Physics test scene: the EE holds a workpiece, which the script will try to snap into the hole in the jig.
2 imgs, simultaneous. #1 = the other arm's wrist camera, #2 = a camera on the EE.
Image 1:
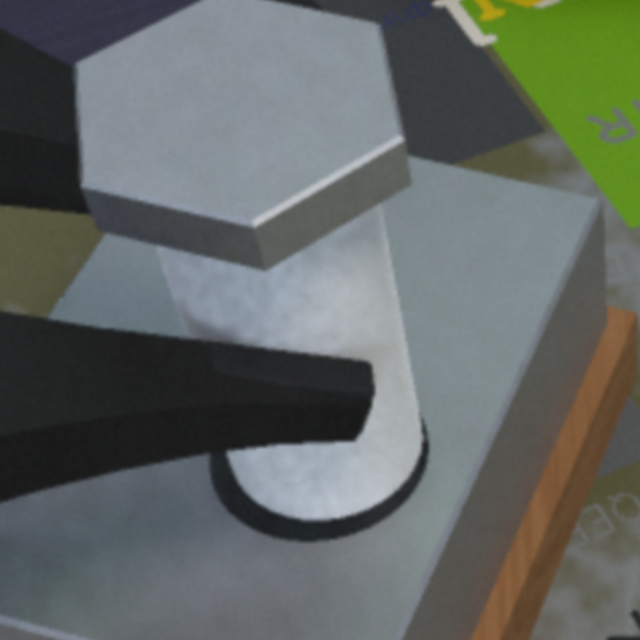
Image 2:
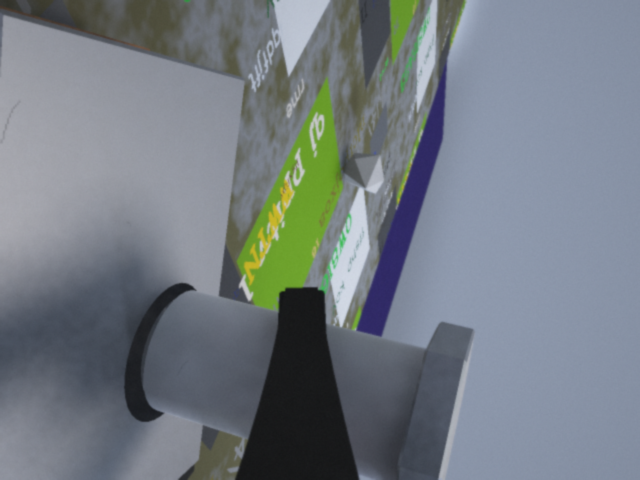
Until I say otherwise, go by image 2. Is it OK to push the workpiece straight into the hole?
Yes. It's lined up and straight, so guide it straight in.
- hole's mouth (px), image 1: x=320, y=452
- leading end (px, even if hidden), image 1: x=329, y=451
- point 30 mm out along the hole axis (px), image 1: x=280, y=308
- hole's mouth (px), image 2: x=168, y=351
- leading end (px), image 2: x=171, y=347
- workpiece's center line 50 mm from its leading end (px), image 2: x=388, y=409
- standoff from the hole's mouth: 0.2 mm
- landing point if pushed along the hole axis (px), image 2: x=171, y=347
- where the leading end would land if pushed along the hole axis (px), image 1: x=329, y=451
